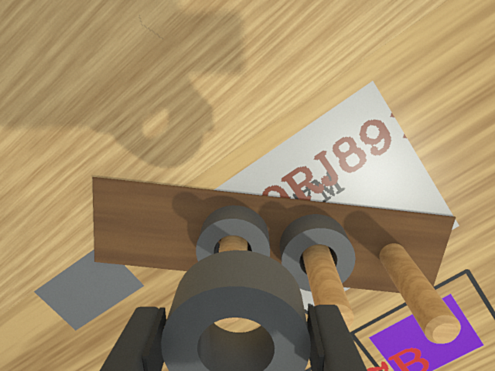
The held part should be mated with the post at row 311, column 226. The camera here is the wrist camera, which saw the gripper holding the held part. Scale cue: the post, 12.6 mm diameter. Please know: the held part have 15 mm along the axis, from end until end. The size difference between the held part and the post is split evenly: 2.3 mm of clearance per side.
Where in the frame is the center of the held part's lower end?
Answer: [238, 305]
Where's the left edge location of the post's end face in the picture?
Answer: [214, 310]
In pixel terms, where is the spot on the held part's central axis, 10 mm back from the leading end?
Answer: [236, 333]
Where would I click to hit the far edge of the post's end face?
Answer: [225, 322]
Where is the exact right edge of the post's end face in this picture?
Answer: [239, 312]
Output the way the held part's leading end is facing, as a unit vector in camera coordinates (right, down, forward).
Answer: [0.00, -0.33, 0.95]
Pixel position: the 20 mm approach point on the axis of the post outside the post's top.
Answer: [221, 357]
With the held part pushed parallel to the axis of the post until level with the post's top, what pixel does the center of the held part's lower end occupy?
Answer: [241, 253]
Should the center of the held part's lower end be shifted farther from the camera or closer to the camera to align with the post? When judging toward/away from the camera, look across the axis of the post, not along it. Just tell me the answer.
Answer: farther
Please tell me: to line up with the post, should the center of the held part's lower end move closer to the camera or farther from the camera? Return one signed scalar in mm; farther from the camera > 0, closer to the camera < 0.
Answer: 23.1
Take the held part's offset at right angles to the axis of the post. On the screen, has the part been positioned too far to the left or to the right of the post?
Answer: It has been positioned too far to the right.
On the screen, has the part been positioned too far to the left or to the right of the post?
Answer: It has been positioned too far to the right.
